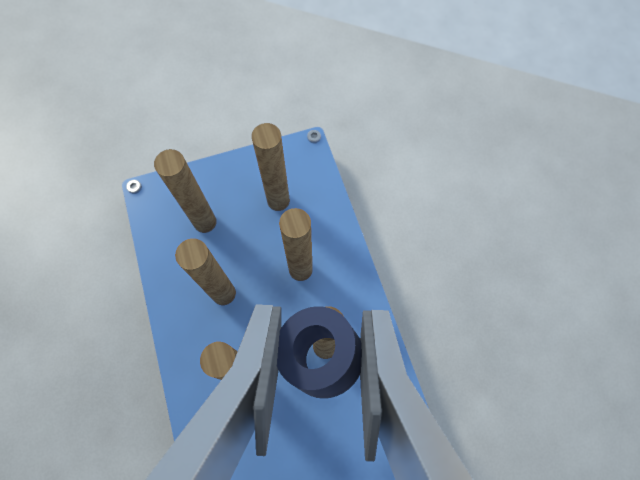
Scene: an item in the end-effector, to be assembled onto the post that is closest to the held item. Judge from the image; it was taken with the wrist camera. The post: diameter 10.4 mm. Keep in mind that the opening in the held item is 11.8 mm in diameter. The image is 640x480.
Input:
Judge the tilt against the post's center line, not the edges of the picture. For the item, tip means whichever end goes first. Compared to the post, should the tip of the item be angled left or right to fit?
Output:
Left.

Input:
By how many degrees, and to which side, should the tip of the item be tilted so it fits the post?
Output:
17° to the left

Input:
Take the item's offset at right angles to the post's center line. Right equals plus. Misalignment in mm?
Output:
-0.9 mm

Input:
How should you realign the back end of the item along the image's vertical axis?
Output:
Tilt it down

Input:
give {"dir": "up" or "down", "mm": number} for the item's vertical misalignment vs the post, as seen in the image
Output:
{"dir": "down", "mm": 10.7}
